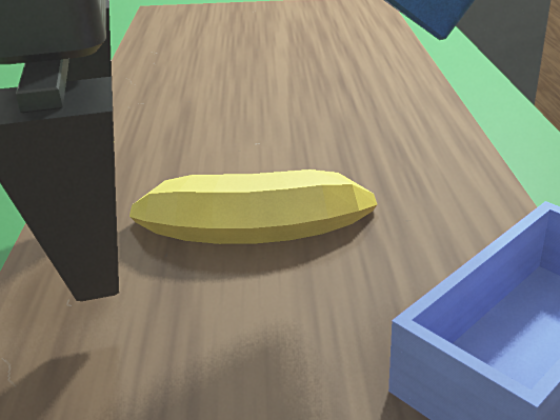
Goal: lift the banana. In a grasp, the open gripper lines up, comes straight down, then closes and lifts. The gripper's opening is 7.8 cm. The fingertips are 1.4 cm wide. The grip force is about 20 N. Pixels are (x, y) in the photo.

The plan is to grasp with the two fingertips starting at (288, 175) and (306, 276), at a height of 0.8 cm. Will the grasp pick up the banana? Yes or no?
Yes
